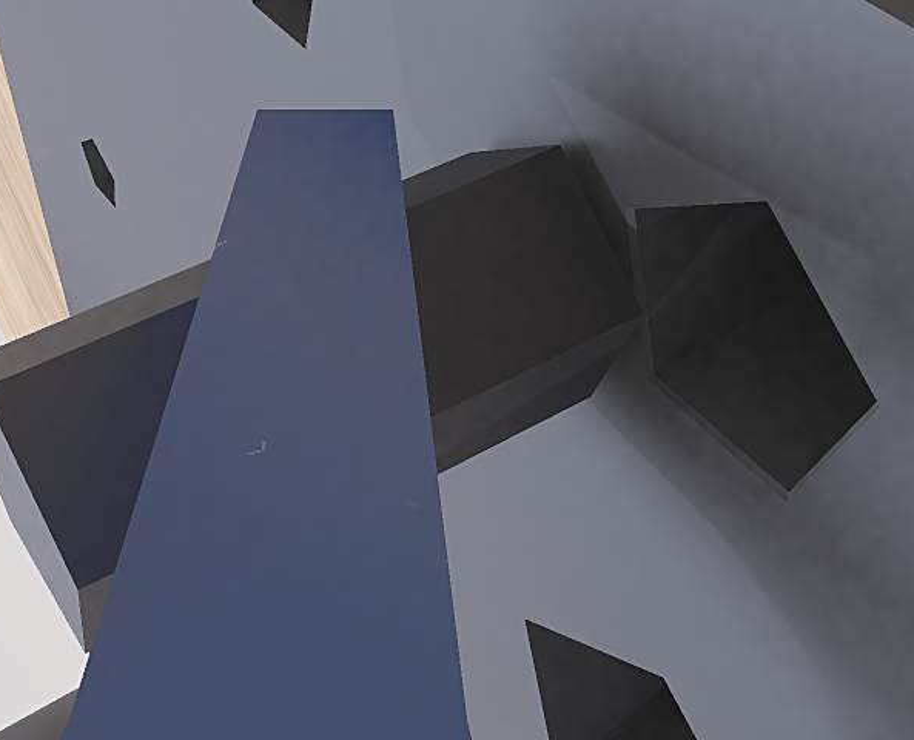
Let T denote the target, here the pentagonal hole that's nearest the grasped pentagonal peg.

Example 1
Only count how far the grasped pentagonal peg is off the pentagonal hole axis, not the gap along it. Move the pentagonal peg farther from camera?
No

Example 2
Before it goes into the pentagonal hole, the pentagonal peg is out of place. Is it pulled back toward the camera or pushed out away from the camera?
Pushed out

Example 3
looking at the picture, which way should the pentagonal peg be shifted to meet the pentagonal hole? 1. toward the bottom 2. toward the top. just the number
1

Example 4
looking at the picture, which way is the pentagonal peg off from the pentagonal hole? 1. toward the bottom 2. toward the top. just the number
2

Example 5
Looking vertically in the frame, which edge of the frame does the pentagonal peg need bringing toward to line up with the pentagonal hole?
The bottom edge

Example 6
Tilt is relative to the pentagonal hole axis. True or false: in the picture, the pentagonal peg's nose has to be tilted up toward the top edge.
True

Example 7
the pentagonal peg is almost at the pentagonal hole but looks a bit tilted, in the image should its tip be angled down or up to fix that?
its tip should be angled up.

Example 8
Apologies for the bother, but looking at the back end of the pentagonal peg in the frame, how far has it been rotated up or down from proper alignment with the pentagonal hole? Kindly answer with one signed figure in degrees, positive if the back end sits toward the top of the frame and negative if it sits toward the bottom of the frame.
+2°
